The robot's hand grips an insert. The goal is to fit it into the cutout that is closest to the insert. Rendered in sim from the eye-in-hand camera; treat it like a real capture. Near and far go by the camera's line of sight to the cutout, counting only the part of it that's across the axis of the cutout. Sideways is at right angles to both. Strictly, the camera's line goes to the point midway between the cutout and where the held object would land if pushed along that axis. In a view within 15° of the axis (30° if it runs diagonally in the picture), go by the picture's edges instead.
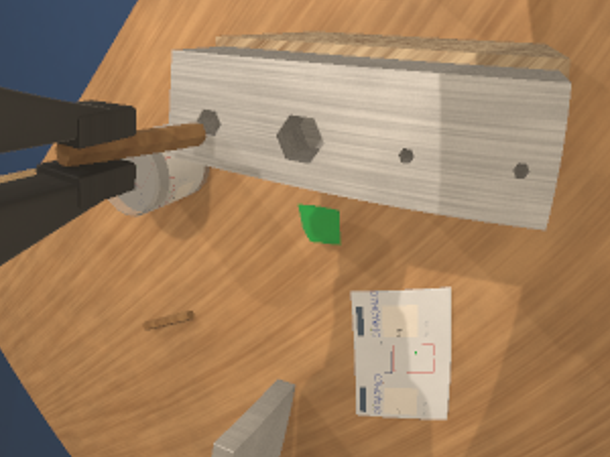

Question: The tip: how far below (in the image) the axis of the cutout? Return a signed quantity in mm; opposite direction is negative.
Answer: 3
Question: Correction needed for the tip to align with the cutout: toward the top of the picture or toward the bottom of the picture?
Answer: Up
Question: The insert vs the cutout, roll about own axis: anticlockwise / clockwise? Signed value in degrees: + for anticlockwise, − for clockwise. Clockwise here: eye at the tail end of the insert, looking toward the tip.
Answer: 2.3
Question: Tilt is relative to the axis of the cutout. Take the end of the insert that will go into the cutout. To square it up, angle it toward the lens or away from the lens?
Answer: Away from the lens
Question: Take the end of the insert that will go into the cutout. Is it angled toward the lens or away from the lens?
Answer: Toward the lens
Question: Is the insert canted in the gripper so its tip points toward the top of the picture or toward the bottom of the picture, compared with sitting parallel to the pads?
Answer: Down
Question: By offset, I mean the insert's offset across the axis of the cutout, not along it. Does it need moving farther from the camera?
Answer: No.
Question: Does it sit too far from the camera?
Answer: Yes.
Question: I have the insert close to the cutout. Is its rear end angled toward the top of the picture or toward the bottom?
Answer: Top
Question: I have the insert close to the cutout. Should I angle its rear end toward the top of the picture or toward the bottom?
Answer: Bottom
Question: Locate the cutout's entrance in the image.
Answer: x=208, y=123
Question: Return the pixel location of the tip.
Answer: x=198, y=133
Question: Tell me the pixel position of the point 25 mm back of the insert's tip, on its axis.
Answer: x=143, y=142
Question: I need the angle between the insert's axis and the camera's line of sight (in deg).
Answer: 45.4 degrees
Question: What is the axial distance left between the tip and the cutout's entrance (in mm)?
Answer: 3 mm
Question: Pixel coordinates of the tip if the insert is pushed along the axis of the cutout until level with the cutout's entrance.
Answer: x=203, y=132
